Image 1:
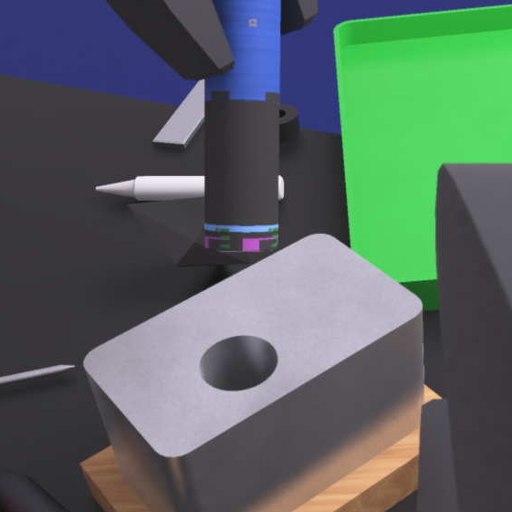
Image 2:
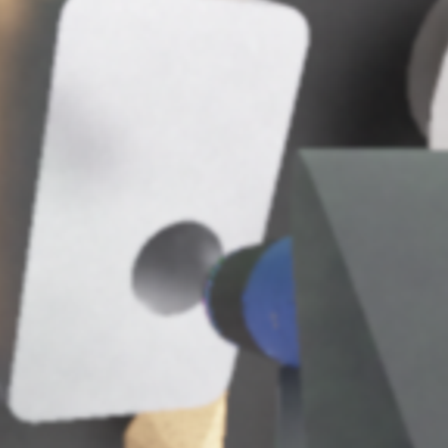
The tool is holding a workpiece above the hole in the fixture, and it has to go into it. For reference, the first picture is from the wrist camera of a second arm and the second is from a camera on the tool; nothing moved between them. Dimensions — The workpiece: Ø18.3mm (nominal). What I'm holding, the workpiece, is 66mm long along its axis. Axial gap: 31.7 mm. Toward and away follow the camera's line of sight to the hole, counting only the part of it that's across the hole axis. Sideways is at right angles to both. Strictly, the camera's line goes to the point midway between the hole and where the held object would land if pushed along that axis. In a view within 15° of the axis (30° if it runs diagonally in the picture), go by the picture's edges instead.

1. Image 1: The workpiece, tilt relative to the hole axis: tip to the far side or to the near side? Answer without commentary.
near side

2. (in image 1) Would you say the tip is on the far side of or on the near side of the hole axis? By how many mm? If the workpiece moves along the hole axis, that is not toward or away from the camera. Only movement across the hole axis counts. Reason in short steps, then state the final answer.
Image 1: tip at (241, 248), hole at (238, 362)
Image 2: tip at (254, 297), hole at (178, 269)
Let g be the gap along the axis, d the offset away from image 1's camera, and s the offset to the right in image 1
s ≈ 6.2 mm
In image 1 it looks 27.7 mm out along the axis: 0.73 g + 0.68 d - 0.01 s = 27.7
In image 2 it looks 13.0 mm out along the axis: 0.6 g - 0.79 d - 0.13 s = 13.0
Solving: g = 31.8 mm, d = 6.7 mm
=> 6.7 mm to the far side

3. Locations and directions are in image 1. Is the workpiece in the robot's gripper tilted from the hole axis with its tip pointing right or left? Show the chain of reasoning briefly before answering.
Tip at (241, 248)
50 mm back along its center line: (242, 41)
If it were straight, that would be at (208, 64)
The difference has a component of 40.7 px right
At about 4.38 px/mm, that's 40.7 / 4.38 = 9.3 mm
Its tail end leans asin(9.3 / 50) = 11° that way, so its tip points left
=> left
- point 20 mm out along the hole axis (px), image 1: (227, 305)
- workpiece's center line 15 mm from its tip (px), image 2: (274, 299)
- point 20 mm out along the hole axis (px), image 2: (227, 312)
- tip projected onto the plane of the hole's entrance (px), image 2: (171, 229)
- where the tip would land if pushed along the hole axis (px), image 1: (257, 341)
